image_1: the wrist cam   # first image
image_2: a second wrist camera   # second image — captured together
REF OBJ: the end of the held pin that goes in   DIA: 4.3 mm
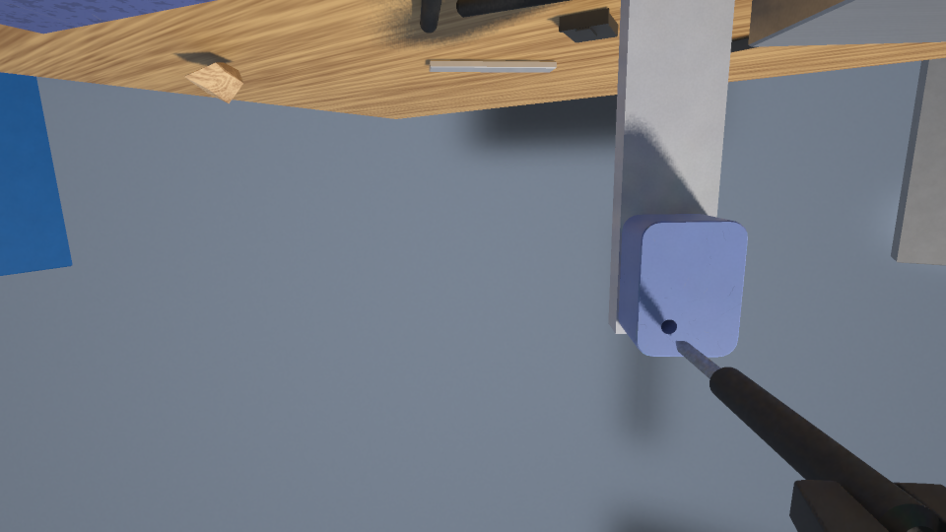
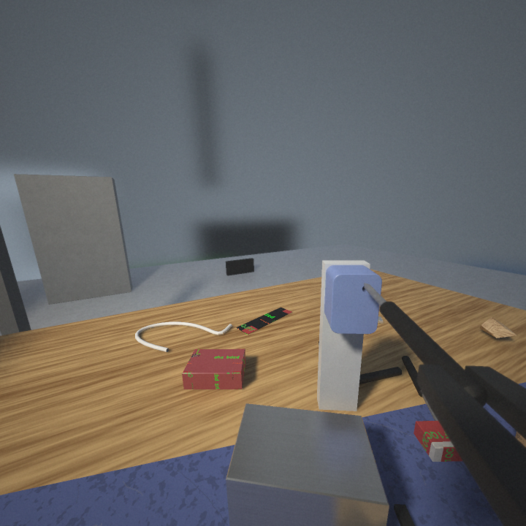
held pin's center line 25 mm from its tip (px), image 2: (379,299)
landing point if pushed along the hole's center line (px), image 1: (674,339)
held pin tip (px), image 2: (364,283)
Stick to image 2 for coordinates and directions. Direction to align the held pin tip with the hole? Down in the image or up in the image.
down
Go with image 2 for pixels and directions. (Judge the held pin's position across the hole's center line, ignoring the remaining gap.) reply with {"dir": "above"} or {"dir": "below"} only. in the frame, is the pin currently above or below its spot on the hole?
{"dir": "above"}
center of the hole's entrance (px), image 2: (365,288)
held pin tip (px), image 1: (676,341)
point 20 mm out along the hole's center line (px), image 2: (377,300)
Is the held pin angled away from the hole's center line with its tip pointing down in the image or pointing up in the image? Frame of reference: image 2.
up
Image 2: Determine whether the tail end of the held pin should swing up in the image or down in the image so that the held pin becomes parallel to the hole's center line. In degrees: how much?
3° up
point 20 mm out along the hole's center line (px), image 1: (692,348)
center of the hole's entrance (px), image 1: (669,326)
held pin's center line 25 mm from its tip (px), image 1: (708,367)
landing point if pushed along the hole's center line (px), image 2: (363,282)
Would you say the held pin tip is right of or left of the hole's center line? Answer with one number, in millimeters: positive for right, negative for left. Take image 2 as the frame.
-2.3
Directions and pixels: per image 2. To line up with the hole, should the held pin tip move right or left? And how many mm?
2.3 mm right
